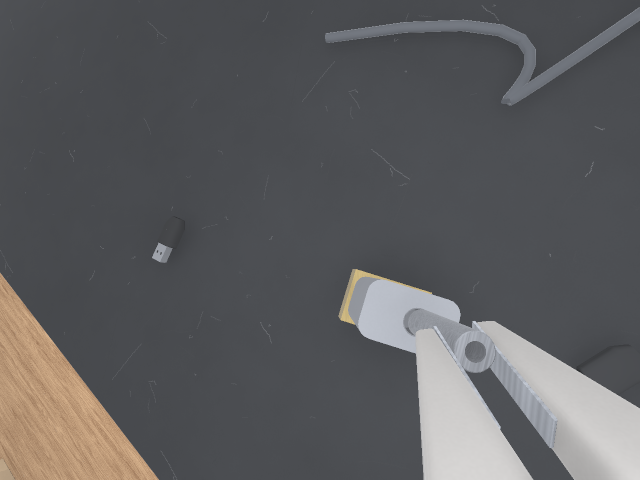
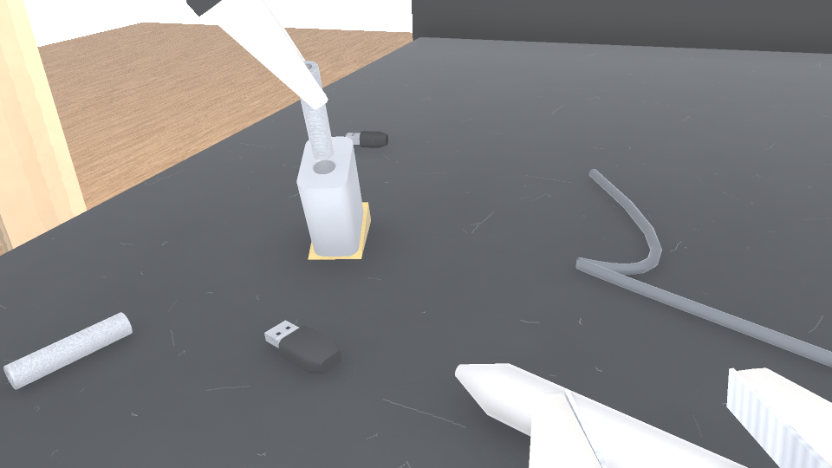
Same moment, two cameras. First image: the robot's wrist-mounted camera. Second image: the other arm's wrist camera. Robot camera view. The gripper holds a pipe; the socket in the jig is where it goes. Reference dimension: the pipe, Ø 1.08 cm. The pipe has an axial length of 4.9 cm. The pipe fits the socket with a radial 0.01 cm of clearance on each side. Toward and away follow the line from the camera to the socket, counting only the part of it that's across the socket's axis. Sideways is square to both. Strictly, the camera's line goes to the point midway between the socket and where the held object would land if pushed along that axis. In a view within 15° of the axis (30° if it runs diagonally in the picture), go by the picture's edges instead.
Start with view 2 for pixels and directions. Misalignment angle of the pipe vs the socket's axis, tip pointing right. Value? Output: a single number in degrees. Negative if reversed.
0.0
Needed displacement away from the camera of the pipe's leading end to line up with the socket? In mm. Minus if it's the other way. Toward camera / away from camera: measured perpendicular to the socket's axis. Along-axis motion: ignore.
-0.6
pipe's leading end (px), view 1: (421, 323)
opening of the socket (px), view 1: (417, 322)
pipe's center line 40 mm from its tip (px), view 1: (461, 344)
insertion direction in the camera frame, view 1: [-0.01, 0.08, 1.00]
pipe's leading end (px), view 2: (323, 153)
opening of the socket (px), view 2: (324, 166)
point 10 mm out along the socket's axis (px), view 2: (321, 150)
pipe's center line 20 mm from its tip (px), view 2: (316, 120)
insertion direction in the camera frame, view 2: [0.05, 0.68, 0.73]
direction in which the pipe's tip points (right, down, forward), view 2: [0.05, 0.68, 0.73]
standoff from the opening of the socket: 8.0 mm
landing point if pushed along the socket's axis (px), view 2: (325, 165)
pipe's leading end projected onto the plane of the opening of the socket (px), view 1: (416, 320)
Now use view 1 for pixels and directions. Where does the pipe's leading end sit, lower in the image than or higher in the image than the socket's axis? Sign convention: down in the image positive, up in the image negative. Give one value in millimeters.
-0.5
